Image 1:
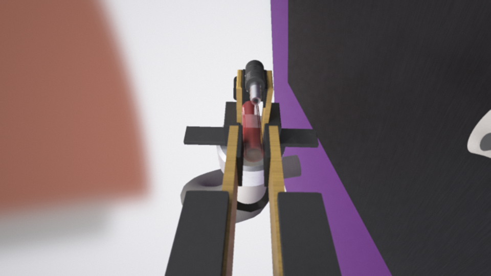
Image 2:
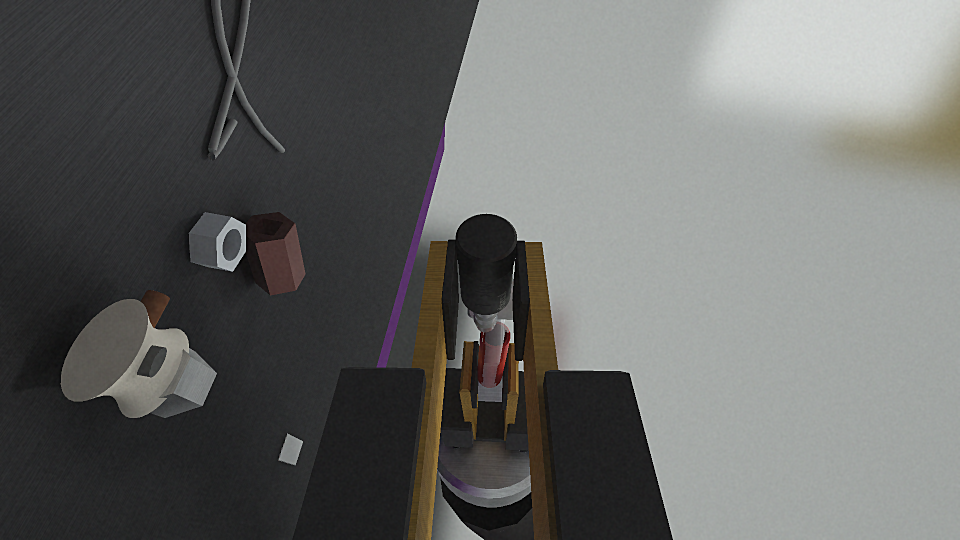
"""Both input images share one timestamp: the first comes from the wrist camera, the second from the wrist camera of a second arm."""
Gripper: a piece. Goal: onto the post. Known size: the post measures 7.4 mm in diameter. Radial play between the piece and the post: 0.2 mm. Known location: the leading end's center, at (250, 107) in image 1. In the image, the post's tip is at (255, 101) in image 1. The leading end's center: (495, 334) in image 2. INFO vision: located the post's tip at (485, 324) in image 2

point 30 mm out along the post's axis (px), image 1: (257, 133)
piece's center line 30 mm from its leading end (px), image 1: (252, 140)
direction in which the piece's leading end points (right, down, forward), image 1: [-0.02, -0.65, 0.76]
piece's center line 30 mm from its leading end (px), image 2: (490, 367)
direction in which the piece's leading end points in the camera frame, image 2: [0.03, -0.53, -0.84]
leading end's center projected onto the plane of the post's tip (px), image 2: (495, 326)
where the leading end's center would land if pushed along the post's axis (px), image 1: (250, 102)
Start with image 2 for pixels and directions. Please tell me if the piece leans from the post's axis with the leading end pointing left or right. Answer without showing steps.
right
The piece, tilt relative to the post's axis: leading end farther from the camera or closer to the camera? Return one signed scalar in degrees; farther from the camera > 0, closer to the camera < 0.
-1
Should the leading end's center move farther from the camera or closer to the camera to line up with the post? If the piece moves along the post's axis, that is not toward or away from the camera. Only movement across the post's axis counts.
farther
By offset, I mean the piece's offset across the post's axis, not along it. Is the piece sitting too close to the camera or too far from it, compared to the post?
Too close
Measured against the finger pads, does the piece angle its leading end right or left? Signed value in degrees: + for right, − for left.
+3
